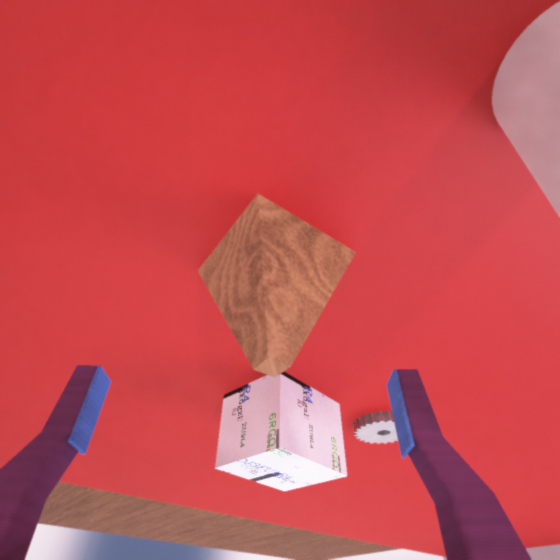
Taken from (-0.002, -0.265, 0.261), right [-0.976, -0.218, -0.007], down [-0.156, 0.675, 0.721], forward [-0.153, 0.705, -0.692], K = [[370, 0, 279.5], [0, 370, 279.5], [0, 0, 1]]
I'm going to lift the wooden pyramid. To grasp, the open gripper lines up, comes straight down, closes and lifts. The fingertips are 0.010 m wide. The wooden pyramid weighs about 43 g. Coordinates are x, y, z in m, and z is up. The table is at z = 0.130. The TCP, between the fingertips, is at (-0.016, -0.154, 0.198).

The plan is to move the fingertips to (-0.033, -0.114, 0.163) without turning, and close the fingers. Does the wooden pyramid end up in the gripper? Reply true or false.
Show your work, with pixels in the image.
Open fingertips: (178, 353) and (374, 355)
Their height above the table: 0.033 m
Way in: clear.
Between the pads: nothing. They close 0.006 m to the side of it.
Answer: false
